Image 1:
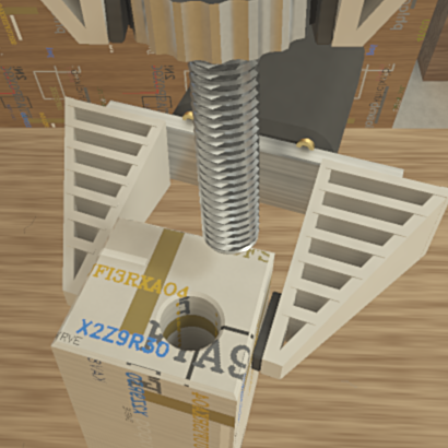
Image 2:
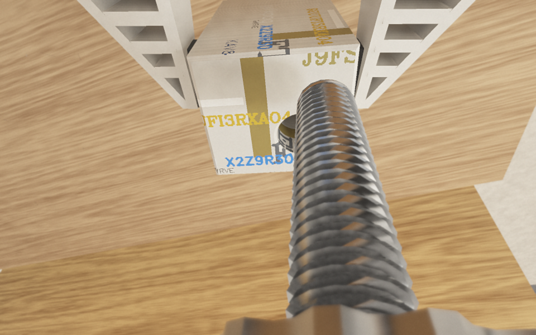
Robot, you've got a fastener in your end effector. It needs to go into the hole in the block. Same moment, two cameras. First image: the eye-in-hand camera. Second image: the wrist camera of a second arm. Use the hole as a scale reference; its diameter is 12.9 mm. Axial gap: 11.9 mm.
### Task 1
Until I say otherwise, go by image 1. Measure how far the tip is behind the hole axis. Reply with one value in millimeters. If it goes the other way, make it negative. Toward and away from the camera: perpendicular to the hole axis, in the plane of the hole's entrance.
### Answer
13
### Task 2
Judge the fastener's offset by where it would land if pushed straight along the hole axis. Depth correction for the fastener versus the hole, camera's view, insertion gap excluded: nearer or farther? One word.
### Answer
nearer
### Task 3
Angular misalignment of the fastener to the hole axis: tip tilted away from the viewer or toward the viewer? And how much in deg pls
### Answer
3.7° toward
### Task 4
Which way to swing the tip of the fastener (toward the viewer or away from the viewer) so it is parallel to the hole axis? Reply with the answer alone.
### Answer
Away
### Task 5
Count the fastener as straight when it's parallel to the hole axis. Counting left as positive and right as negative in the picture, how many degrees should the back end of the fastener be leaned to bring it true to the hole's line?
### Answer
-3.4°
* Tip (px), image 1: (230, 234)
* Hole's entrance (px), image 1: (190, 320)
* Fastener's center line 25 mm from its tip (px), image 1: (226, 141)
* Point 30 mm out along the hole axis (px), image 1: (187, 228)
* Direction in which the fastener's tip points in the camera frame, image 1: [0.08, 0.76, 0.64]
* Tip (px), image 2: (325, 105)
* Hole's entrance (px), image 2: (300, 135)
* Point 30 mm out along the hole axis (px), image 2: (310, 223)
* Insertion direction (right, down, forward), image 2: [0.02, -0.64, 0.77]
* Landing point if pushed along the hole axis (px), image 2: (318, 81)
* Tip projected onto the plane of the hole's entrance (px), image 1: (229, 268)
